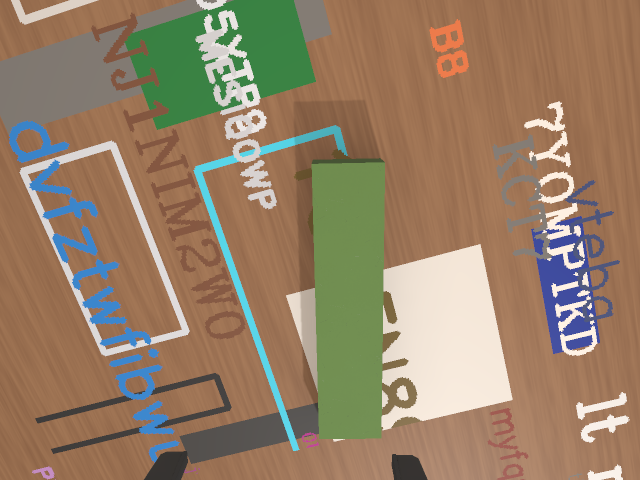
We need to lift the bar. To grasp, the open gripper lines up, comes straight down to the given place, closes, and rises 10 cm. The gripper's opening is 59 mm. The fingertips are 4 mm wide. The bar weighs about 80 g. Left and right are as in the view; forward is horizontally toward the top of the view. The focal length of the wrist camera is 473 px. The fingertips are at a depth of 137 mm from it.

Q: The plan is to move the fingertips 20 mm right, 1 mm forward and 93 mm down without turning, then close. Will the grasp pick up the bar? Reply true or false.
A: false

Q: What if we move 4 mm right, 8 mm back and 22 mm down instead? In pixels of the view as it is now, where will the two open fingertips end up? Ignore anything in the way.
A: [220, 431] and [394, 433]

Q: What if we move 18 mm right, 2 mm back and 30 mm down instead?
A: [262, 401] and [431, 404]
